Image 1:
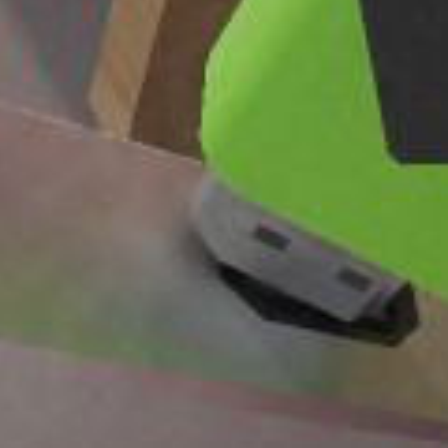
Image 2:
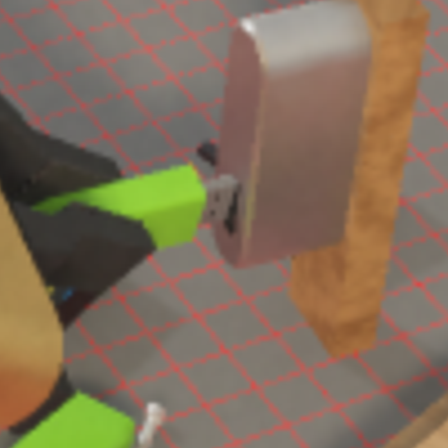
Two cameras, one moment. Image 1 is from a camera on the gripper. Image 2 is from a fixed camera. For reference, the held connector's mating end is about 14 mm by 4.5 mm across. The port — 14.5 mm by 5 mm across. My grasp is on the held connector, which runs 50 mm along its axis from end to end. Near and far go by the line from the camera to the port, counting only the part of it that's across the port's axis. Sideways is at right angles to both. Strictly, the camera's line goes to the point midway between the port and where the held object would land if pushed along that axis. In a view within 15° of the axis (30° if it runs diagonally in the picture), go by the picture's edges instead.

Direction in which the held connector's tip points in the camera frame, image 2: [0.94, -0.23, 0.24]
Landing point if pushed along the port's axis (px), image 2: (232, 192)
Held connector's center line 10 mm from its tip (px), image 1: (358, 178)
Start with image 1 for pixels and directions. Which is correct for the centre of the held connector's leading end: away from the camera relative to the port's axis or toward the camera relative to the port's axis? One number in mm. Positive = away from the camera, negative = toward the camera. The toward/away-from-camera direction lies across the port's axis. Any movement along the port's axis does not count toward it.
-2.0
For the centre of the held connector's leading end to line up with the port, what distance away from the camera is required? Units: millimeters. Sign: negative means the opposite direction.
2.0
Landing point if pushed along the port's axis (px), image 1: (278, 275)
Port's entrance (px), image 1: (323, 291)
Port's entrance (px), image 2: (230, 203)
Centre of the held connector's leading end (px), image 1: (286, 266)
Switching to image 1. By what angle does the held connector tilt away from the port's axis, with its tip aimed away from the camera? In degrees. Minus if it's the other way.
0
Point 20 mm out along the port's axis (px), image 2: (150, 222)
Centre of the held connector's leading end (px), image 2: (227, 193)
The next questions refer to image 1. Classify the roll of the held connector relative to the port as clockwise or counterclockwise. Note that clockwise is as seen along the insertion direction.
Clockwise
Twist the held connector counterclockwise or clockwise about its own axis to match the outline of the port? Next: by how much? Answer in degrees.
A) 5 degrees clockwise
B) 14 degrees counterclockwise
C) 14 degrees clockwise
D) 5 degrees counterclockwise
B
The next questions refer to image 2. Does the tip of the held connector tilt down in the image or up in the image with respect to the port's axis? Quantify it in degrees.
0 degrees
